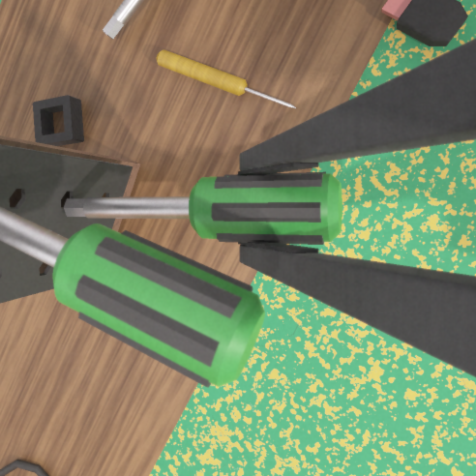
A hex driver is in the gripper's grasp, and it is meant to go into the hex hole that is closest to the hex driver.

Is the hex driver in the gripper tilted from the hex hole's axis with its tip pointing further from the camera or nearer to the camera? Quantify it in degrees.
further, 7 deg

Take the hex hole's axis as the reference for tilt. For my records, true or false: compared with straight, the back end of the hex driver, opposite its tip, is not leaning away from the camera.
True

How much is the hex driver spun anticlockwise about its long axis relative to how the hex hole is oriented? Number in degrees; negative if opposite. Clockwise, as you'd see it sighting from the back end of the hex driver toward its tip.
0

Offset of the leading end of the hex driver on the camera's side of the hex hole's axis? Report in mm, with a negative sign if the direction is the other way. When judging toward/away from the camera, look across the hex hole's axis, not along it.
-1.6

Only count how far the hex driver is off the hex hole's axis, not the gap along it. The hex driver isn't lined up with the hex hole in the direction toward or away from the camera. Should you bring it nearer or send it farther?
Nearer

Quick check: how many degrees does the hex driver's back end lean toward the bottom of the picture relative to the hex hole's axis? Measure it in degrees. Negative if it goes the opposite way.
-20

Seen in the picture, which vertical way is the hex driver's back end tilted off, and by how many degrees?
Up, 20°

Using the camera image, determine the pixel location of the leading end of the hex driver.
[68, 207]

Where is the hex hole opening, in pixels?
[67, 199]

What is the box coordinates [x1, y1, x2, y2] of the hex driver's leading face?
[63, 200, 73, 215]

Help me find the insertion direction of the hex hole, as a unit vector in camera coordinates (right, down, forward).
[-0.87, -0.36, 0.35]

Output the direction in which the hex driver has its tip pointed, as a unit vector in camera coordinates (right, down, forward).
[-0.92, 0.00, 0.40]

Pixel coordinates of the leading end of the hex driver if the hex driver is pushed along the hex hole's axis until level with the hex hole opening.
[66, 206]

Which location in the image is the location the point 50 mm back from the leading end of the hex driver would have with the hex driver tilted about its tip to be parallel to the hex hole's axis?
[172, 253]

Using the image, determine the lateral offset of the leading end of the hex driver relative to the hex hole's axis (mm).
3.2 mm
